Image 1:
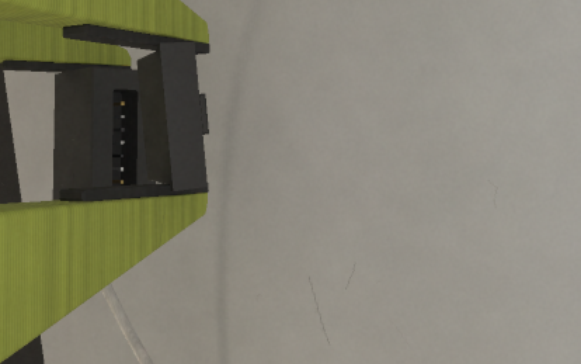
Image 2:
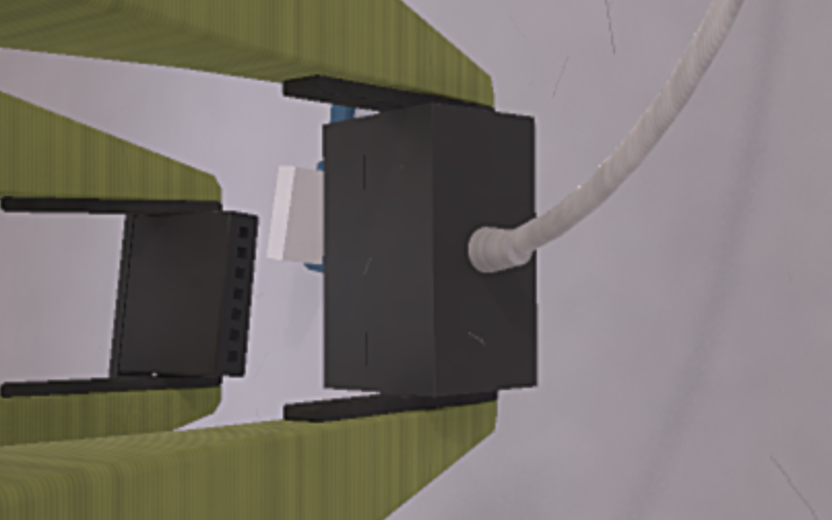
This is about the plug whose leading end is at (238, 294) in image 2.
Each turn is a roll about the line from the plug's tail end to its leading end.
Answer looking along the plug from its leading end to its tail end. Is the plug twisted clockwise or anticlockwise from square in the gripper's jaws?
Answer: Clockwise
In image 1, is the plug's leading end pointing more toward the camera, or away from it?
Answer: Away
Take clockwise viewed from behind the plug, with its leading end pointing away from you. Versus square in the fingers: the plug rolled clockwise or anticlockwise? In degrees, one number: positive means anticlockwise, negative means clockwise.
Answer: 6
